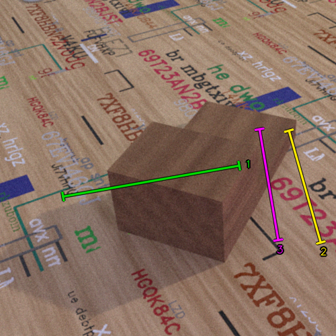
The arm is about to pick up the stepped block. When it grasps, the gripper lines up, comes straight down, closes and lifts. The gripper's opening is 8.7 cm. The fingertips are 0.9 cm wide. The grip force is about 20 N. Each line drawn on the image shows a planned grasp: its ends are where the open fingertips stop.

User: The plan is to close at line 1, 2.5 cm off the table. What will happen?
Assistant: A finger hits the stepped block on the way in.
